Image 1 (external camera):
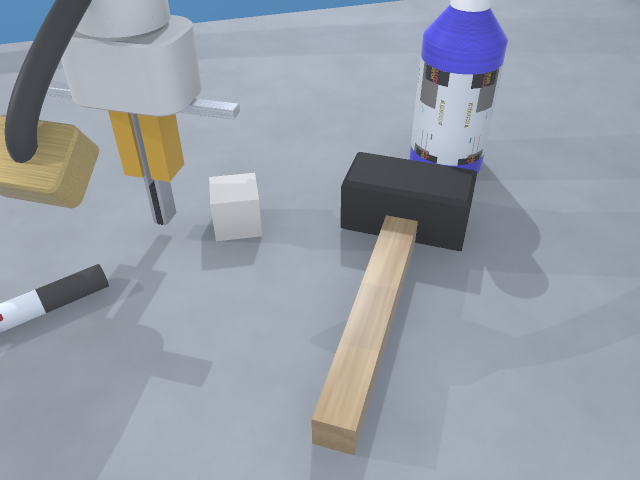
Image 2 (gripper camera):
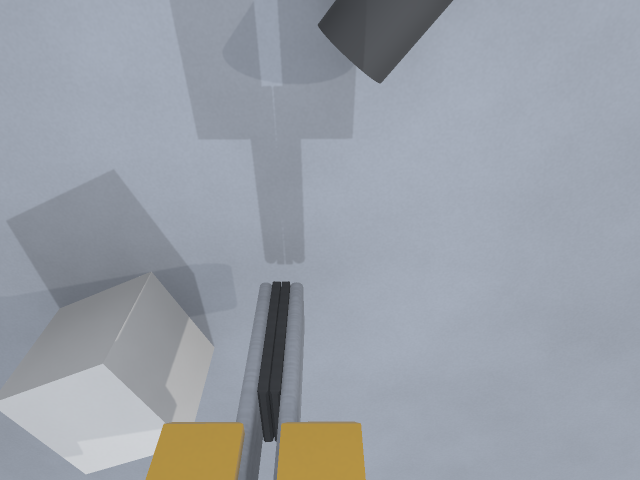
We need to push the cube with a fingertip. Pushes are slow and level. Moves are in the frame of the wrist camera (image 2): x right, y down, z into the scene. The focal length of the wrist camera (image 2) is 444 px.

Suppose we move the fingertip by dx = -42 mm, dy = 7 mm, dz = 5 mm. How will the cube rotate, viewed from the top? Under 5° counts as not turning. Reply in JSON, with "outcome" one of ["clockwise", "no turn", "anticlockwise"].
{"outcome": "anticlockwise"}
